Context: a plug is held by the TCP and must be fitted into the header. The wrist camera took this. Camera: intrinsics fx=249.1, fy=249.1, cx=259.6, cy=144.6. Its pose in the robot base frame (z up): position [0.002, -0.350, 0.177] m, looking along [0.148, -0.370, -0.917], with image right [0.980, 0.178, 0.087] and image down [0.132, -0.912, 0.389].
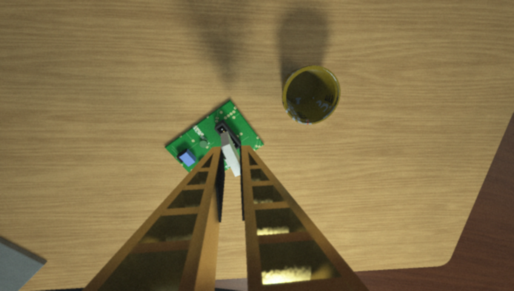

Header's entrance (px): (228, 137)
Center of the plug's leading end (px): (230, 145)
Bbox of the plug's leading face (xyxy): [220, 130, 239, 158]
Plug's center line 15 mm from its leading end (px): (232, 157)
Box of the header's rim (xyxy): [216, 125, 239, 149]
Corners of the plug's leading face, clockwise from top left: (220, 133), (227, 130), (239, 156), (232, 158)
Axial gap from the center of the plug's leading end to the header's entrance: 24.3 mm
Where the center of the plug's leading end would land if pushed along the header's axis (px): (230, 131)
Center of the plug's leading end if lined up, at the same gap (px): (226, 151)
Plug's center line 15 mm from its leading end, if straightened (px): (229, 155)

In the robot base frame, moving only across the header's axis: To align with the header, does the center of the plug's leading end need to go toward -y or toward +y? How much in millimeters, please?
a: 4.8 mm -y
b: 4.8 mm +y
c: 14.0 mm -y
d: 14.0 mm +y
a

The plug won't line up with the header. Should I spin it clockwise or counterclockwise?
Spin it 15° counterclockwise.

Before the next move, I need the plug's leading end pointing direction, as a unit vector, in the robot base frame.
[-0.10, 0.06, -0.99]

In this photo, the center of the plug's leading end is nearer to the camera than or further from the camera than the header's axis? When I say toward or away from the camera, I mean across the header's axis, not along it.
Nearer

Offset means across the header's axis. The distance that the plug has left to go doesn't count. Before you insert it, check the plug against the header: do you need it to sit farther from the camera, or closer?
Farther

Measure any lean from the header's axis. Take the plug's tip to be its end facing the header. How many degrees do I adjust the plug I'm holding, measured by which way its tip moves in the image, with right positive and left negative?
6°

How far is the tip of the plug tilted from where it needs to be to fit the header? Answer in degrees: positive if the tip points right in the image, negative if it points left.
-6°

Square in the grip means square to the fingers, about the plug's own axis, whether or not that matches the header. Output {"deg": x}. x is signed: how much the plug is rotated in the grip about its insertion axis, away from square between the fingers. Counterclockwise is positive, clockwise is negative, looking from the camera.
{"deg": 19}

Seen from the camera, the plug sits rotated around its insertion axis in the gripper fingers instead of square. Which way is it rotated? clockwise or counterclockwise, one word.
counterclockwise

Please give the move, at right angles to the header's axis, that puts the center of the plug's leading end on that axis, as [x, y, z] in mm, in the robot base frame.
[-1.3, -4.8, 0.0]
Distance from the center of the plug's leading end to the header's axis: 5.0 mm
